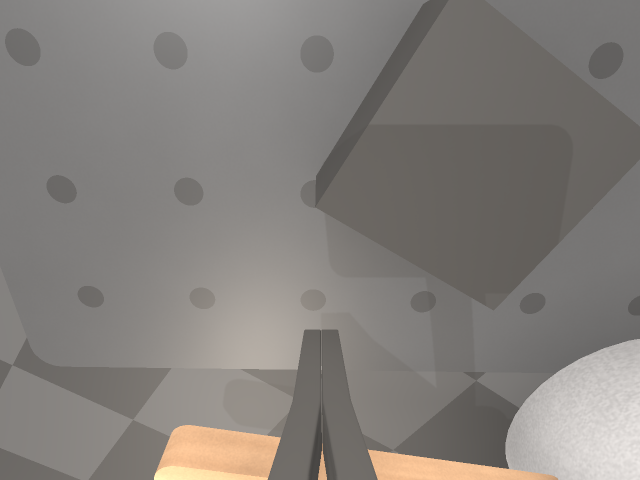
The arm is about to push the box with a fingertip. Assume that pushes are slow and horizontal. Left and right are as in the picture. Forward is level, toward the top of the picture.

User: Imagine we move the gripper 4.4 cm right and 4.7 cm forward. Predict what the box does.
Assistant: It slides, and turns counterclockwise by about 20° (seen from above).

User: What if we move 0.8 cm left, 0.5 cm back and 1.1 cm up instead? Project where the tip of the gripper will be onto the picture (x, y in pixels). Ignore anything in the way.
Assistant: [295, 388]
